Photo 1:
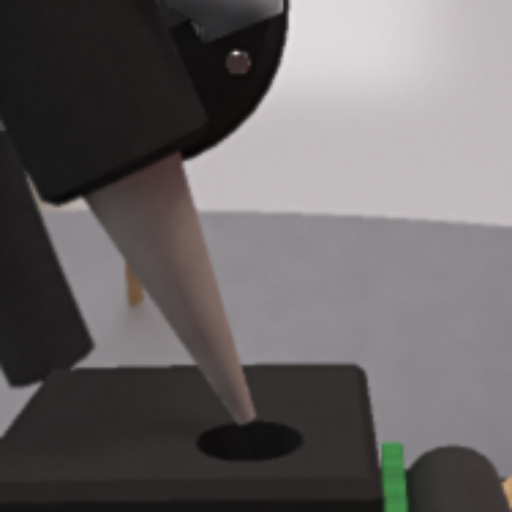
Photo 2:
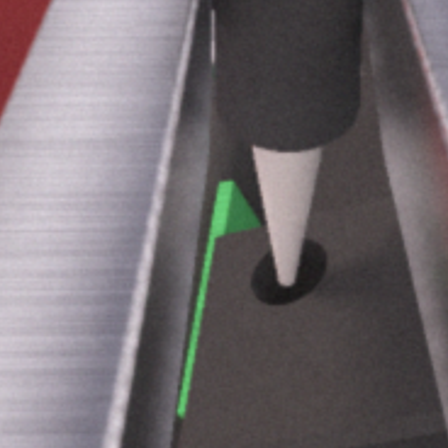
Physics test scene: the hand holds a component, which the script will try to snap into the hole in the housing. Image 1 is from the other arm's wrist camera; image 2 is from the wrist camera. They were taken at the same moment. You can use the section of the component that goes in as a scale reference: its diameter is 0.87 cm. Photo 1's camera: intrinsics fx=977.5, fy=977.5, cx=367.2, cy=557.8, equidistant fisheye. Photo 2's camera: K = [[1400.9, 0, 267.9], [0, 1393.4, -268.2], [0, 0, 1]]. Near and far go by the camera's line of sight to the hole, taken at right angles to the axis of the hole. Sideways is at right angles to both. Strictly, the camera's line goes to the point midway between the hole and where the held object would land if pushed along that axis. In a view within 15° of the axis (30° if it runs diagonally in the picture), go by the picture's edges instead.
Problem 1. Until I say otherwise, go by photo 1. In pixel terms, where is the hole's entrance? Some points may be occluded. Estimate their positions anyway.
(249, 440)

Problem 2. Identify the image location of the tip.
(246, 419)

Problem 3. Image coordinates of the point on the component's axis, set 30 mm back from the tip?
(97, 103)

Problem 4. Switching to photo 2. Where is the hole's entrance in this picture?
(289, 271)

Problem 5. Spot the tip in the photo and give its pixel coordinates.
(286, 279)

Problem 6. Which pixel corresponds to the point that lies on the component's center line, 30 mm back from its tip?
(287, 62)

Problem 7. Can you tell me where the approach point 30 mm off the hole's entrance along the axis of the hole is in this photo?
(181, 73)

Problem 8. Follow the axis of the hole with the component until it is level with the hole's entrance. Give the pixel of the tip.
(290, 286)

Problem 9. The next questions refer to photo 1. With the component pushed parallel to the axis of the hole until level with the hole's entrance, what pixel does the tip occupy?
(246, 431)

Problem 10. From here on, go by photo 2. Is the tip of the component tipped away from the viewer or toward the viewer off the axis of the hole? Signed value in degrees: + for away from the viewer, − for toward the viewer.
9

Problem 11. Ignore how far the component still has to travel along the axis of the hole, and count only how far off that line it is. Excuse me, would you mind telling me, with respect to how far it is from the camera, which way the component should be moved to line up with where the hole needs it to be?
Farther from the camera
